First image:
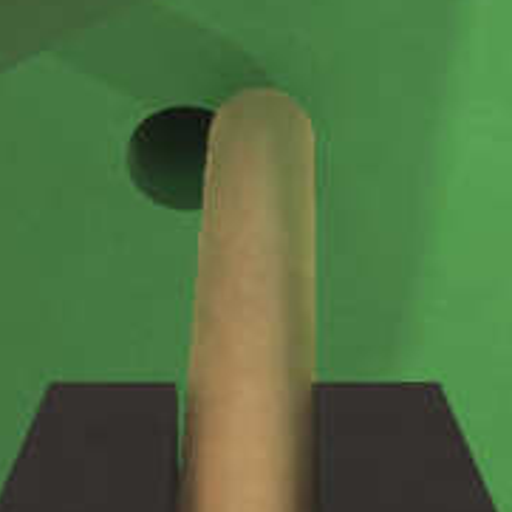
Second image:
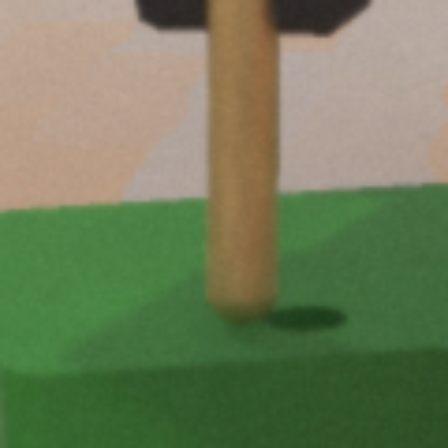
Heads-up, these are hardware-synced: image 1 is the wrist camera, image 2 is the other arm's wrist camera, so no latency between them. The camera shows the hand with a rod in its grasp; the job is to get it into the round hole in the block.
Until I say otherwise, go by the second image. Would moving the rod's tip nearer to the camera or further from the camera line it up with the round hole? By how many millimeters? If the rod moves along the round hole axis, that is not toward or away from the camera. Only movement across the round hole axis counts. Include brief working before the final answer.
The second image: tip at (242, 323), round hole at (305, 318)
The first image: tip at (262, 112), round hole at (186, 159)
Let g be the gap along the axis, d the offset away from the second image's camera, and s the offset to the right in the second image
s ≈ -6.1 mm
In the second image it looks -0.3 mm out along the axis: 0.95 g + 0.3 d = -0.3
In the first image it looks -3.5 mm out along the axis: 0.51 g + 0.77 d + 0.38 s = -3.5
Solving: g = 0.2 mm, d = -1.7 mm
Answer: further, 1.7 mm
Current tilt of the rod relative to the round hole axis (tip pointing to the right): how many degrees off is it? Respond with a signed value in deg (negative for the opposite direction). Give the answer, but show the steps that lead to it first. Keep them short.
Tip at (242, 323)
30 mm back along its center line: (243, 12)
If it were straight, that would be at (232, 14)
The difference has a component of 11.2 px to the right
At about 10.76 px/mm, that's 11.2 / 10.76 = 1.0 mm
Its rear end leans asin(1.0 / 30) = 2° that way, so its tip points to the left
Answer: -2
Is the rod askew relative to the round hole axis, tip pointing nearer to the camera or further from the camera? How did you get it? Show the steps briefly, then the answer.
If it were straight, the rod would be seen about 72° from end-on
It's seen about 75° from end-on
Its rear end leans 75 - 72 = 3° further from the camera, so its tip points nearer to the camera
Answer: nearer
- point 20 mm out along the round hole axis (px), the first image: (170, 336)
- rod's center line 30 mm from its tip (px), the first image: (250, 422)
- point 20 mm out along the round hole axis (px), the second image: (300, 116)
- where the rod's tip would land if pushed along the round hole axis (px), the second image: (242, 325)
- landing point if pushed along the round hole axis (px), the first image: (262, 111)
